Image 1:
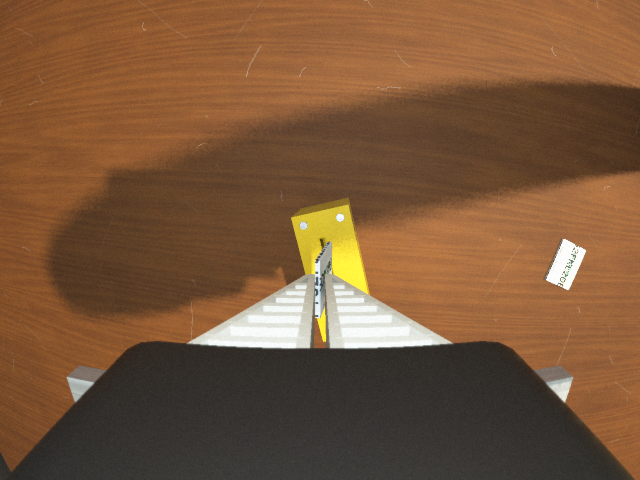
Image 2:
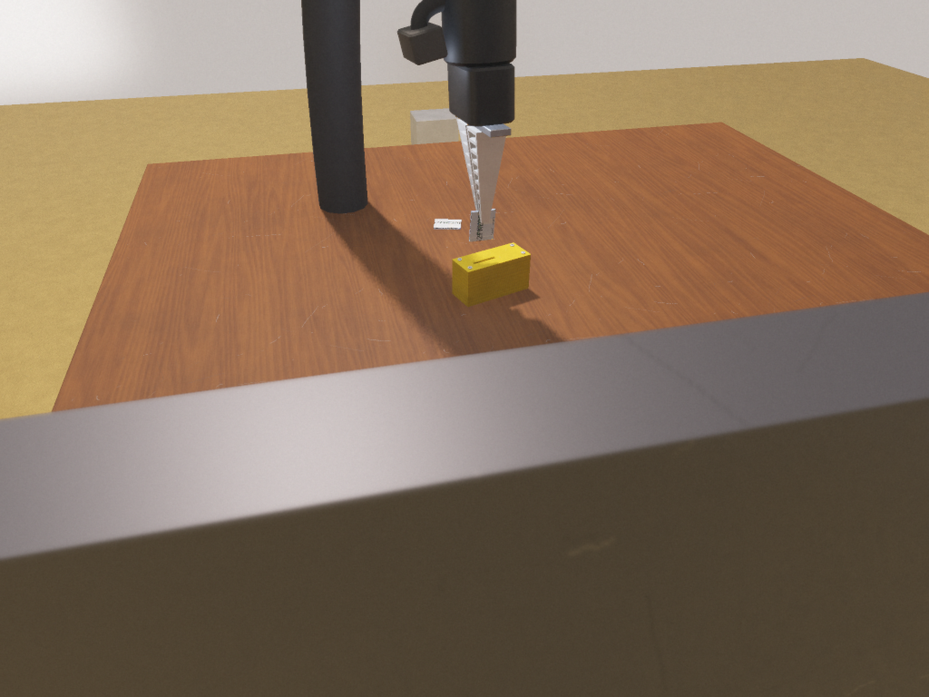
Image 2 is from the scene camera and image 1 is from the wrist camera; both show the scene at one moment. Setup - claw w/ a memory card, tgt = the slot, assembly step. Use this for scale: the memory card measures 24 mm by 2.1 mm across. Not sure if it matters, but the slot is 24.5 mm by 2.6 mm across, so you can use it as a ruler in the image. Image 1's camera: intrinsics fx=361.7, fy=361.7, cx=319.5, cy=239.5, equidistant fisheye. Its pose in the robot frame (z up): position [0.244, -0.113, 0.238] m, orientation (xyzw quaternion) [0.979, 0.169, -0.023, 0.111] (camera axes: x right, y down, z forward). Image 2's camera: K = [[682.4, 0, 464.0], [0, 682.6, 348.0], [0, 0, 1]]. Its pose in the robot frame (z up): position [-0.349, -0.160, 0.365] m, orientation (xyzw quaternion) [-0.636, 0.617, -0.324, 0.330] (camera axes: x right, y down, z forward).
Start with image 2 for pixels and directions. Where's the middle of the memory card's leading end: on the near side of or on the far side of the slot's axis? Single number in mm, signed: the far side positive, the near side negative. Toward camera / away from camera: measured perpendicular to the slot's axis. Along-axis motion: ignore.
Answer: 1.3
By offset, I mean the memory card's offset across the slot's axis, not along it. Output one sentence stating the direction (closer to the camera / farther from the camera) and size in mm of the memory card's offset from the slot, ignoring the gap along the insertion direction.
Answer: The memory card is 1.3 mm farther from the camera.
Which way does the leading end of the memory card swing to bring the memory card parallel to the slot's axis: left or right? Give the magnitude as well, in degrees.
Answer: Right, 2.8 degrees
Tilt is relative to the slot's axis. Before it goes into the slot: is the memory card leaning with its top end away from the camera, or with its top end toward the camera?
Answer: toward
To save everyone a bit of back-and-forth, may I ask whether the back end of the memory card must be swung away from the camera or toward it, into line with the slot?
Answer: Away
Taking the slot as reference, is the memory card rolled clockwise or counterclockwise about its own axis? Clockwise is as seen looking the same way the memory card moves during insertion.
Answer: Clockwise
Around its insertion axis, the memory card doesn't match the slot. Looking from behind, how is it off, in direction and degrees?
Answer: Clockwise by 13.4°
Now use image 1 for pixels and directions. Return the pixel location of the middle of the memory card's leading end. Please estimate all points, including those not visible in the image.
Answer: [329, 266]
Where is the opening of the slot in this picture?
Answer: [327, 260]
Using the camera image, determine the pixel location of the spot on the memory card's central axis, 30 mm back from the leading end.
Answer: [318, 288]
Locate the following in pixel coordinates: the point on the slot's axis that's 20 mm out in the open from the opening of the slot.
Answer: [324, 272]
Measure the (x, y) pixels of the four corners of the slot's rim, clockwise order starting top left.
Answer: [319, 239], [324, 238], [334, 281], [330, 282]
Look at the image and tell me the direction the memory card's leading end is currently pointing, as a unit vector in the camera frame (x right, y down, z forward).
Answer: [0.17, -0.22, 0.96]
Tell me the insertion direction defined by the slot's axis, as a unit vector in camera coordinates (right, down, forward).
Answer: [0.08, -0.21, 0.97]
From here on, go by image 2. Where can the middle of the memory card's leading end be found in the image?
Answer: [481, 240]
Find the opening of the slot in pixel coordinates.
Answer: [484, 259]
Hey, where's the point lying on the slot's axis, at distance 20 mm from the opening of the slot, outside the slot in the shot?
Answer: [484, 241]
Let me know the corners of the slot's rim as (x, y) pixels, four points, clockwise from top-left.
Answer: [473, 262], [494, 256], [495, 257], [474, 263]
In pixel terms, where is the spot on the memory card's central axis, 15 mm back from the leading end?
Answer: [482, 226]
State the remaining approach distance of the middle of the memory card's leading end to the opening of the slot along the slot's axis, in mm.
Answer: 20.6 mm
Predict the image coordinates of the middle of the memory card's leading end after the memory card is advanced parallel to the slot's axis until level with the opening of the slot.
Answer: [480, 259]
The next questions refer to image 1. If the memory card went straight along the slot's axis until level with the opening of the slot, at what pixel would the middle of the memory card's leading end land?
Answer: [331, 255]
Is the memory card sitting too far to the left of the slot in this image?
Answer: No
